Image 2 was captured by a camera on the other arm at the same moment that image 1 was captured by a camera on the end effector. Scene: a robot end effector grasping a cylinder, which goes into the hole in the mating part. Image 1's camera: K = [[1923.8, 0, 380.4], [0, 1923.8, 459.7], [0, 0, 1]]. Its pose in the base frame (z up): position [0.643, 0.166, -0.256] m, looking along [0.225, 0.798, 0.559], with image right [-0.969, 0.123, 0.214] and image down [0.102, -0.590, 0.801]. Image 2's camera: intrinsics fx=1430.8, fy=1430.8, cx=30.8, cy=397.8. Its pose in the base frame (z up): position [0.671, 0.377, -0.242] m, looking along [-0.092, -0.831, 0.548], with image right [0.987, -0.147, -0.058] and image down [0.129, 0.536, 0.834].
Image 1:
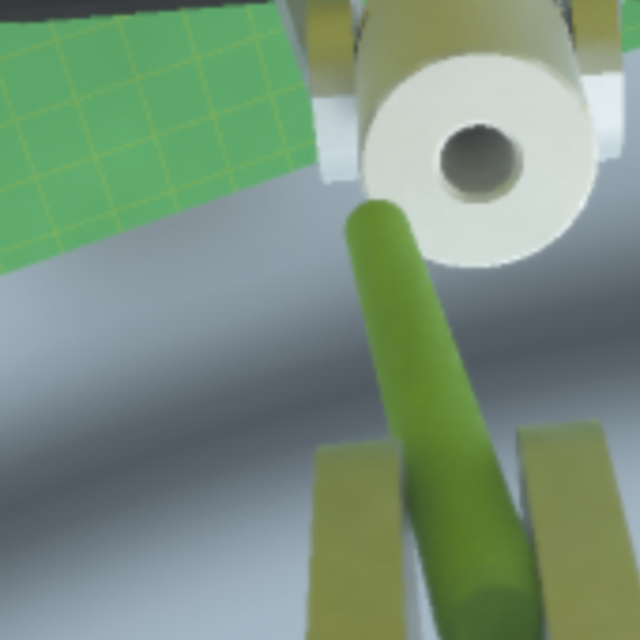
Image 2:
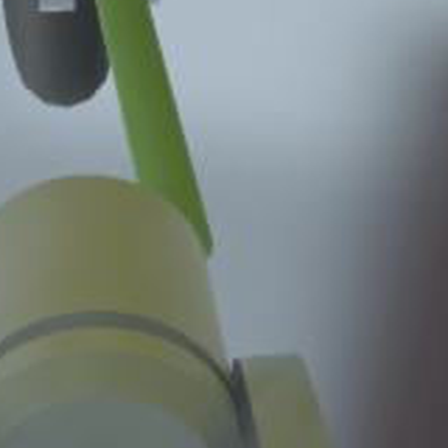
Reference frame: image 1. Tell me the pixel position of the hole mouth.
(478, 163)
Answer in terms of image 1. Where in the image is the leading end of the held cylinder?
(376, 229)
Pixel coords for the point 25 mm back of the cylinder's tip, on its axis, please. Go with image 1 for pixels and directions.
(407, 331)
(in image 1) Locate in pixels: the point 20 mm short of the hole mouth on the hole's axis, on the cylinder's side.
(498, 299)
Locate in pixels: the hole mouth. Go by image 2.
(84, 284)
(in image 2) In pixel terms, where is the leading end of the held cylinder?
(184, 254)
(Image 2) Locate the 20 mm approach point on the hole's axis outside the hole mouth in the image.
(76, 162)
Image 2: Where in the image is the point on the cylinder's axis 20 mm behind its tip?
(145, 96)
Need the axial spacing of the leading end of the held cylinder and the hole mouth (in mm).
6.0
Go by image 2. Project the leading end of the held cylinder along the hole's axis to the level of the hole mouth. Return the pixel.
(192, 295)
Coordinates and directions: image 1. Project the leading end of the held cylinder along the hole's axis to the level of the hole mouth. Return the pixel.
(375, 191)
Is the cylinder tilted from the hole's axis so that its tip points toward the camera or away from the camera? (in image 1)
away
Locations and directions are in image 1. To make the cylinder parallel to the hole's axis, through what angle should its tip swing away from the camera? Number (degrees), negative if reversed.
-13
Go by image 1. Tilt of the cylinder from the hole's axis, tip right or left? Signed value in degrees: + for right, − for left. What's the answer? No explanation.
-4
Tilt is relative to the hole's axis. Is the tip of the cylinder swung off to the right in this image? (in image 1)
No.
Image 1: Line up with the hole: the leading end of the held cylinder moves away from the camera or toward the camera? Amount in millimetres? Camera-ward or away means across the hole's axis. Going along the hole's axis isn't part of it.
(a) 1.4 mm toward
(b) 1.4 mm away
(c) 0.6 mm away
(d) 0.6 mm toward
a
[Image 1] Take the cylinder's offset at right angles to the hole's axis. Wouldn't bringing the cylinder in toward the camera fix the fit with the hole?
Yes
